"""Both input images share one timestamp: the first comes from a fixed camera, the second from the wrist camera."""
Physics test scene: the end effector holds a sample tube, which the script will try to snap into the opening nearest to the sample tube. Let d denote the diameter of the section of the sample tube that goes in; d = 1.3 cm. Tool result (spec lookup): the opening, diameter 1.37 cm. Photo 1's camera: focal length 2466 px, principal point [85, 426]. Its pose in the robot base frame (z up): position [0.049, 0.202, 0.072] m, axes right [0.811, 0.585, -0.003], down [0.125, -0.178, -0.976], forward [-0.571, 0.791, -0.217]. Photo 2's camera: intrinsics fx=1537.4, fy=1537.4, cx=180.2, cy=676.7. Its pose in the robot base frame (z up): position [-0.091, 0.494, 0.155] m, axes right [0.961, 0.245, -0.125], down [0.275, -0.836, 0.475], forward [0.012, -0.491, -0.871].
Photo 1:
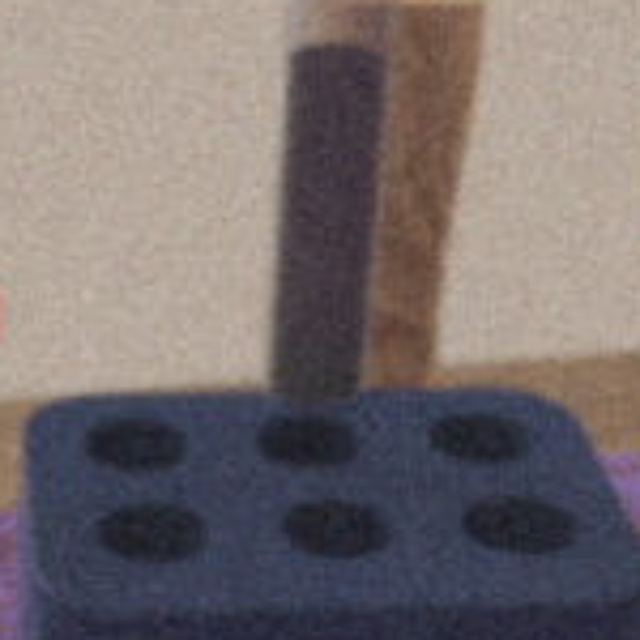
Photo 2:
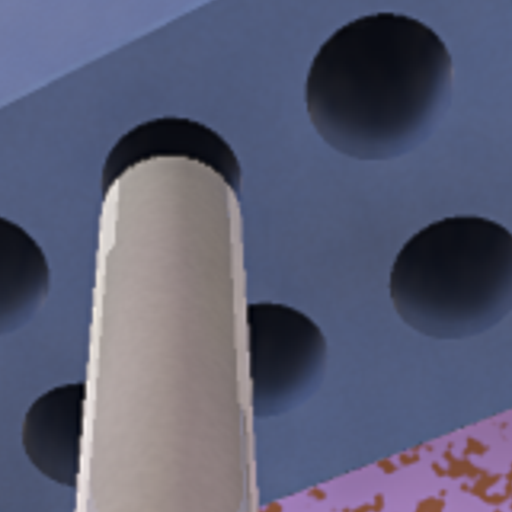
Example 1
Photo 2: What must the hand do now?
It's lined up and straight, so slide it straight in.
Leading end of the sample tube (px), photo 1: [313, 391]
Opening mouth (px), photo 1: [309, 441]
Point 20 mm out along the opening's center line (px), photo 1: [319, 295]
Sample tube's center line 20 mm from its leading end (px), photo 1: [323, 242]
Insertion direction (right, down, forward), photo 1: [-0.02, 0.88, 0.47]
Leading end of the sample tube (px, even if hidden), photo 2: [171, 218]
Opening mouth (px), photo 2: [172, 186]
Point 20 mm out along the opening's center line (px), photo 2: [169, 288]
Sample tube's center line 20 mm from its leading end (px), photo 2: [169, 328]
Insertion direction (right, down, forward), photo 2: [0.01, -0.68, 0.74]
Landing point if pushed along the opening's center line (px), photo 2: [172, 186]
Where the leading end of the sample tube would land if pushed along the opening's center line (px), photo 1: [310, 441]

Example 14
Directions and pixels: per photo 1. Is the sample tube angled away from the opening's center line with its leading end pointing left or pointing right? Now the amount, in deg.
0 degrees
